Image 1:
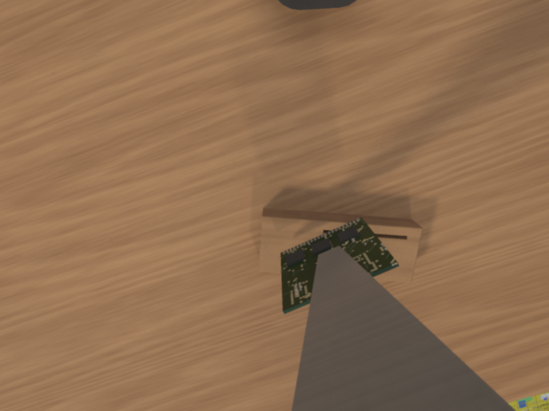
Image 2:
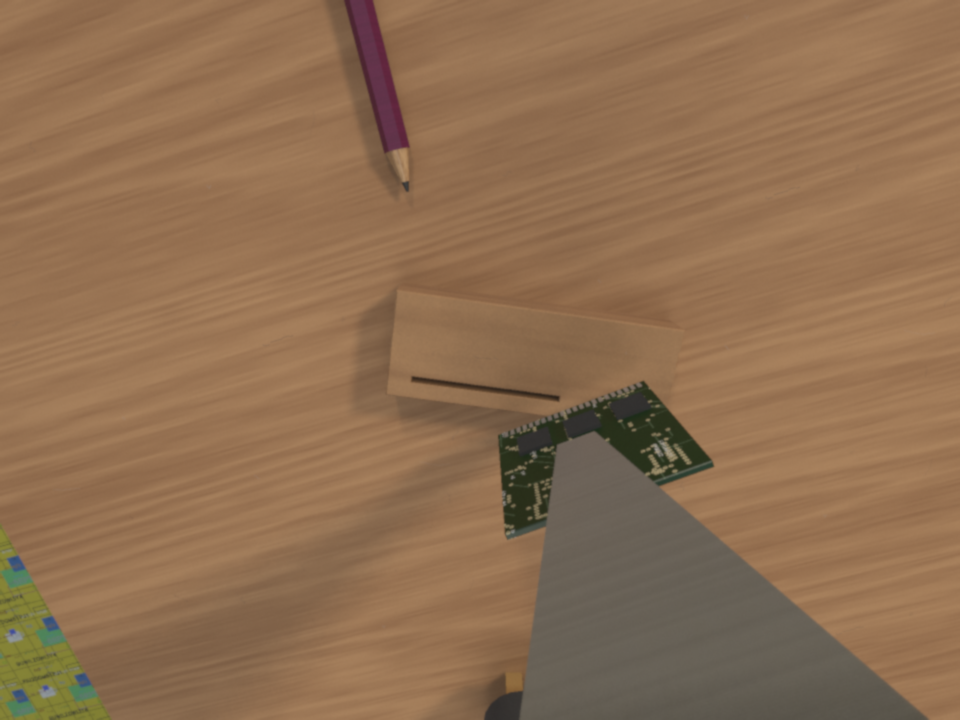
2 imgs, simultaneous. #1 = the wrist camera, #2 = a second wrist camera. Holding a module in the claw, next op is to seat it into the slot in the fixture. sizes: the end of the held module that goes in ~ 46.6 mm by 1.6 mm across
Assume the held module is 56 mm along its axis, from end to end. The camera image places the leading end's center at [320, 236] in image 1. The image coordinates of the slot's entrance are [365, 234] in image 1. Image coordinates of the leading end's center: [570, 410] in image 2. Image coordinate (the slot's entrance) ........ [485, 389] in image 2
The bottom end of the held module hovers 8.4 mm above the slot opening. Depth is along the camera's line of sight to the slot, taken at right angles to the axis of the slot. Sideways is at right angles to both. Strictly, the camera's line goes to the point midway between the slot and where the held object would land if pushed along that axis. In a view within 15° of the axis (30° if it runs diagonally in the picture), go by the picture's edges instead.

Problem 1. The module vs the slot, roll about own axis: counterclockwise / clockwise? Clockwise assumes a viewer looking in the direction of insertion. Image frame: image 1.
Counterclockwise
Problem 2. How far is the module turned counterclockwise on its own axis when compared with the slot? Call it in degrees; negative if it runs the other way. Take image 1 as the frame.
30
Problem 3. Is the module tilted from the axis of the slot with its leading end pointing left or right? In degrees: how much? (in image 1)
0 degrees
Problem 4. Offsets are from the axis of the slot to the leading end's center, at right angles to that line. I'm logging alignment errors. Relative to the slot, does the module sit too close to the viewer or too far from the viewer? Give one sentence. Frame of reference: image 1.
It sits too close to the viewer.
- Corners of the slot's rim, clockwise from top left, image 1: [323, 229], [407, 236], [406, 239], [323, 233]
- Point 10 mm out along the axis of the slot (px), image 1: [370, 241]
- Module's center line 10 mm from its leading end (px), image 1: [323, 243]
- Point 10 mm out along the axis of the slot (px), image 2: [485, 400]
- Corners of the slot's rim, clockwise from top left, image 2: [411, 376], [559, 396], [558, 402], [411, 382]
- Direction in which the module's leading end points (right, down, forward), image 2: [0.00, -0.27, 0.96]
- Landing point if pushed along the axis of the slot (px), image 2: [566, 400]
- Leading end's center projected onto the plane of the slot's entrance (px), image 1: [318, 230]
